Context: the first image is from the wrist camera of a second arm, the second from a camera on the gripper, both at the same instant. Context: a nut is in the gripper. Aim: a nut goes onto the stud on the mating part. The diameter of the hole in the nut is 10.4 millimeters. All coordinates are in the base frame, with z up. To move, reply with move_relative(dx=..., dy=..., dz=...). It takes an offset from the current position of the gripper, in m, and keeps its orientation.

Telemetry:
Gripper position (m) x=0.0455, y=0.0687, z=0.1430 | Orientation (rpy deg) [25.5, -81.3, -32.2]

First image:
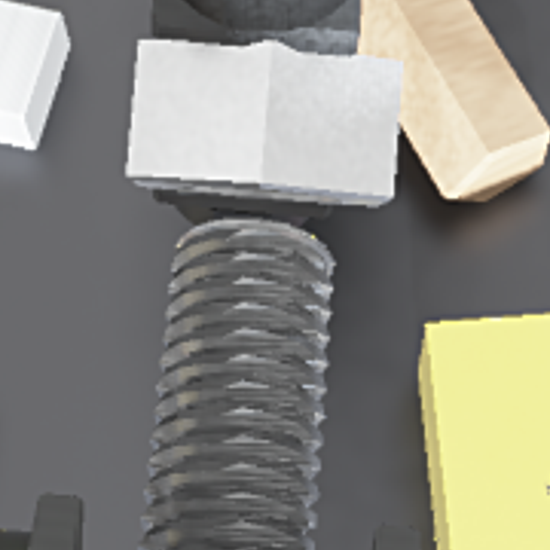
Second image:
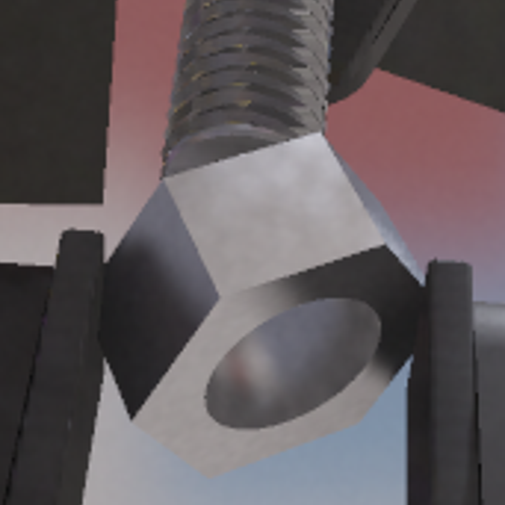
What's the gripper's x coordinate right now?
0.0455
